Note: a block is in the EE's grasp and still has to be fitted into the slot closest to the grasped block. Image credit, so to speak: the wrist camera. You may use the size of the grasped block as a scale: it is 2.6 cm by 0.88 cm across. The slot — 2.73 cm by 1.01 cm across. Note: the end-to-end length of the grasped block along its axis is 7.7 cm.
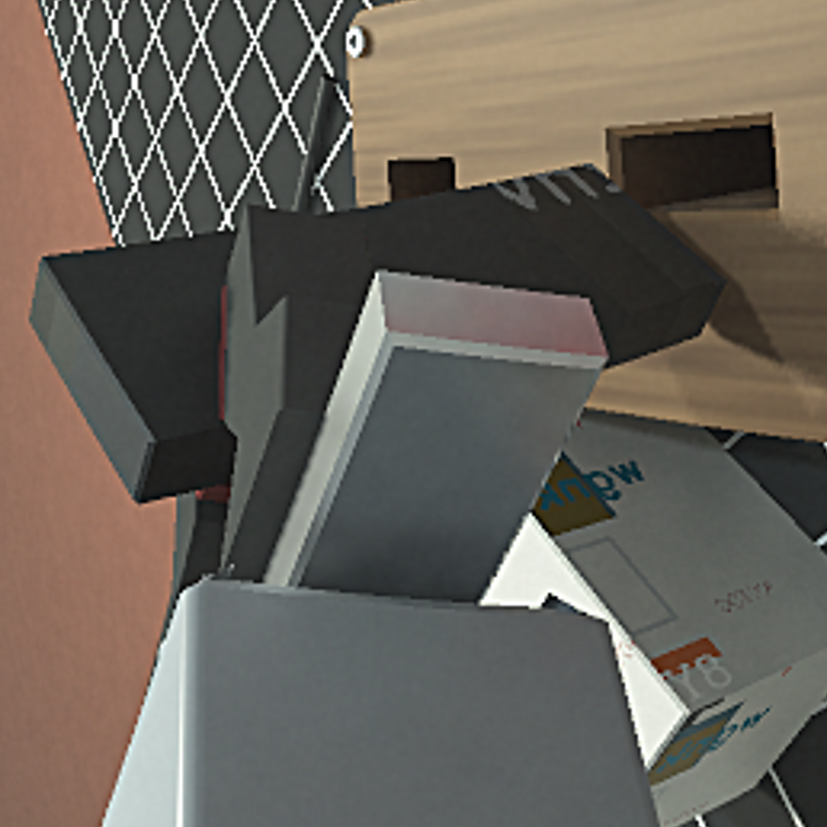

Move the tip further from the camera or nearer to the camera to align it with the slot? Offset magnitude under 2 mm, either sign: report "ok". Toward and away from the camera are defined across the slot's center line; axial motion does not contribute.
nearer
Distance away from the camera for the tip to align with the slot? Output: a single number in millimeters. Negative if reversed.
-6.6
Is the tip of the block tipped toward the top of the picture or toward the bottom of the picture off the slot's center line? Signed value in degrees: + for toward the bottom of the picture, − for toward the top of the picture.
-4
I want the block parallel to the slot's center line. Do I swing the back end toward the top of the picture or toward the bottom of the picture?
up
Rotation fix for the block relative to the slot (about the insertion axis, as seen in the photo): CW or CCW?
CCW
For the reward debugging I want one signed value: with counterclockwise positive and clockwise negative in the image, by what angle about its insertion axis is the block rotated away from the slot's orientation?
-36°
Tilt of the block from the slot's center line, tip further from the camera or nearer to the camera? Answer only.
further
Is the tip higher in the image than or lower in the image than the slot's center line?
lower
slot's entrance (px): [687, 171]
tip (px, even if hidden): [646, 246]
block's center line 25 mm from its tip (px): [500, 286]
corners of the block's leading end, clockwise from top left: [594, 166], [725, 281], [700, 330], [574, 215]
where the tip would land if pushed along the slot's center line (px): [661, 244]
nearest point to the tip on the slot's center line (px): [673, 174]
